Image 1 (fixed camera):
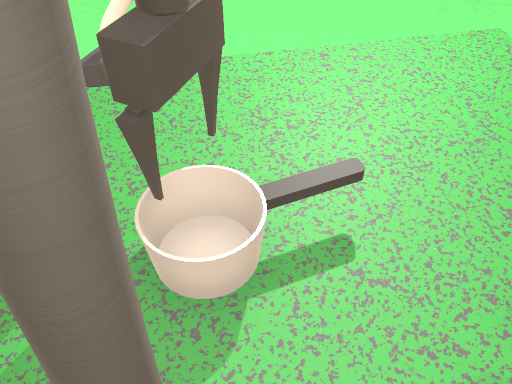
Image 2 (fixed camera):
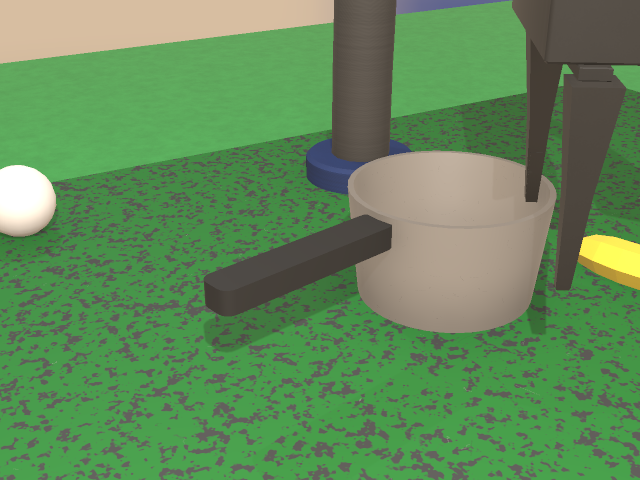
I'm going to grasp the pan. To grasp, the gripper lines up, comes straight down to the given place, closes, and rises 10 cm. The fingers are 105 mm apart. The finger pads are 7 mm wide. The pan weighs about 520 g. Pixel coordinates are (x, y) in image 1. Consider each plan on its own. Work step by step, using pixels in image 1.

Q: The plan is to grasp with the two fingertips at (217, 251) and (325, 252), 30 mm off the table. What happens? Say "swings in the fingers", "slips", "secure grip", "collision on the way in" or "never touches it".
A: Way in: clear.
The fingers overlap it by 40 mm from their tips.
Width at the pads: 9 mm
Once gripped, the pads press on it about 10° from head-on.
Weight: about 520 g
Center of mass: (211, 234), 53 mm horizontally from the middle of where it's gripped
That's more twist than the pads can resist.
Answer: swings in the fingers

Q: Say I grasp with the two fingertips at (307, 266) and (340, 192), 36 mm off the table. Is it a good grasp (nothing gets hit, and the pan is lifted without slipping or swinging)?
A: Way in: a finger hits the pan at (347, 173).
Answer: No

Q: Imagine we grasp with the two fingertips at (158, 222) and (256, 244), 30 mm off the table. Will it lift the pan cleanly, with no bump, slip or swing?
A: Way in: a finger hits the pan at (261, 216).
Answer: No.

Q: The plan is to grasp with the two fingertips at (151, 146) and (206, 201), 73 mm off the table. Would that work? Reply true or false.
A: Way in: clear.
Between the pads: nothing. They close 3 mm short of it.
Answer: false
